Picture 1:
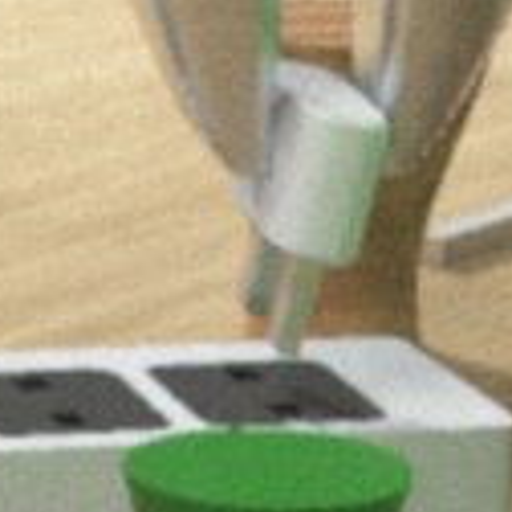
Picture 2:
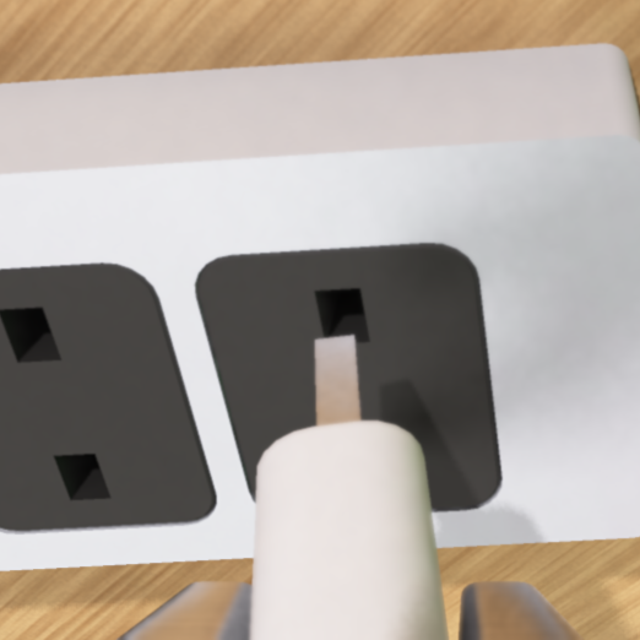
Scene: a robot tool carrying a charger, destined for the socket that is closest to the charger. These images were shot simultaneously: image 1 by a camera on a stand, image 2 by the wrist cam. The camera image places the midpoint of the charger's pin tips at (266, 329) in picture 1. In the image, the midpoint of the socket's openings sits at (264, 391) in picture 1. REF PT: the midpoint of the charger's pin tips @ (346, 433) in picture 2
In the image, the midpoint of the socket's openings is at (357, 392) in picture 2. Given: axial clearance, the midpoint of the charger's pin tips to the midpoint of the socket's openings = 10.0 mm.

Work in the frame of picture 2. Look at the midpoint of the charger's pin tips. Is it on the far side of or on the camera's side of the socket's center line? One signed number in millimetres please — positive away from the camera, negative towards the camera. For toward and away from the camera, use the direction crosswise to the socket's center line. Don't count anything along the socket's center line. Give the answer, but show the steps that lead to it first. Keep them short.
Picture 2: leading end at (346, 433), socket at (357, 392)
Picture 1: leading end at (266, 329), socket at (264, 391)
Let g be the gap along the axis, d the offset away from picture 2's camera, and s the offset to the right in picture 2
s ≈ -0.1 mm
In picture 2 it looks 4.6 mm out along the axis: 0.64 g + 0.77 d = 4.6
In picture 1 it looks 10.2 mm out along the axis: 0.97 g - 0.25 d = 10.2
Solving: g = 9.9 mm, d = -2.3 mm
=> -2.3
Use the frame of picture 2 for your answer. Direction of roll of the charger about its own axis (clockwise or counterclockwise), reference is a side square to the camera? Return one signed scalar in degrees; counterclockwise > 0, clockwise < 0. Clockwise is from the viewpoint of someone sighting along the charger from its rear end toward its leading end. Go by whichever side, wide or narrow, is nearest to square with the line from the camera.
3
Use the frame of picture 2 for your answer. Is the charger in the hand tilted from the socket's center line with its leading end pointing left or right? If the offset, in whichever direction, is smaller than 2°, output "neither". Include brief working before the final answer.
Leading end at (346, 433)
20 mm back along its center line: (354, 583)
If it were straight, that would be at (313, 577)
The difference has a component of 41.8 px right
At about 10.65 px/mm, that's 41.8 / 10.65 = 3.9 mm
Its rear end leans asin(3.9 / 20) = 11° that way, so its leading end points left
=> Left
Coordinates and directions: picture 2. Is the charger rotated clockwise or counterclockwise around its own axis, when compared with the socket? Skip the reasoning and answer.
Clockwise
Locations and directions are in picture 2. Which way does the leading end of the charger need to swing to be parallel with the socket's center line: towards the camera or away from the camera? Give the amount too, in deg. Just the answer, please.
Away, 1°
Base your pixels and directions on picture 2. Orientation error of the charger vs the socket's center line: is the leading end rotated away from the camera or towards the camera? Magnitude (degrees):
Towards, 1°
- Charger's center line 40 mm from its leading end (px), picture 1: (324, 97)
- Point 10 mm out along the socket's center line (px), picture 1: (266, 332)
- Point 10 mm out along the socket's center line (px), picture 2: (343, 449)
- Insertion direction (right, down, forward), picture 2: [0.00, -0.48, 0.88]
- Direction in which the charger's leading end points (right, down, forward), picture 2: [-0.19, -0.53, 0.83]
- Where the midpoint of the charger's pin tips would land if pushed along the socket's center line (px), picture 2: (359, 377)
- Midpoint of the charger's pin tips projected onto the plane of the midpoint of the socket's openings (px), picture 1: (263, 388)
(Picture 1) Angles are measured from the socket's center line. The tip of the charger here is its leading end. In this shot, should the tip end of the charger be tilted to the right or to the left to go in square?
It should be tilted to the right.
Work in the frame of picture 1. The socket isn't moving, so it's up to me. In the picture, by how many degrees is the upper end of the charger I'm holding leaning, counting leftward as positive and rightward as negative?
-11°
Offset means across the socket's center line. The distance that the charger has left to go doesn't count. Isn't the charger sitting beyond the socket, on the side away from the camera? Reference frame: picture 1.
Yes
